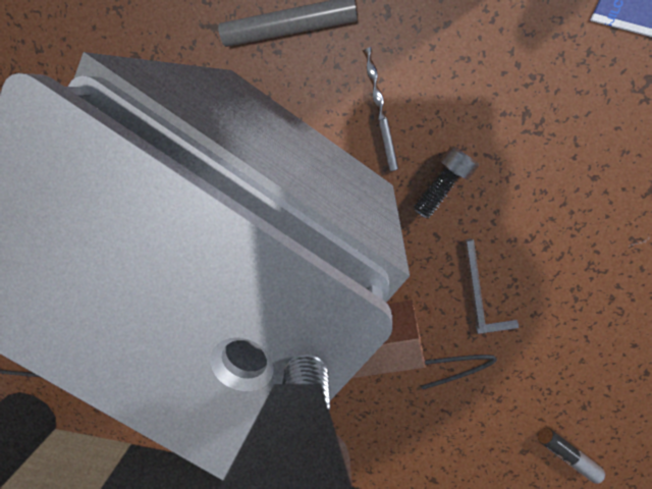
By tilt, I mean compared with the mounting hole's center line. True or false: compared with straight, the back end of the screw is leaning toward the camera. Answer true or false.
true

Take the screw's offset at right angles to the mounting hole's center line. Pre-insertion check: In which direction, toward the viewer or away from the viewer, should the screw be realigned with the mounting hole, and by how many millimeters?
Away from the viewer, 6.1 mm

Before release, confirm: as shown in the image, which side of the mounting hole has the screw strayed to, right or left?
Right

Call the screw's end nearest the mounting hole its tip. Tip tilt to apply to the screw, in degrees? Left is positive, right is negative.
-5°
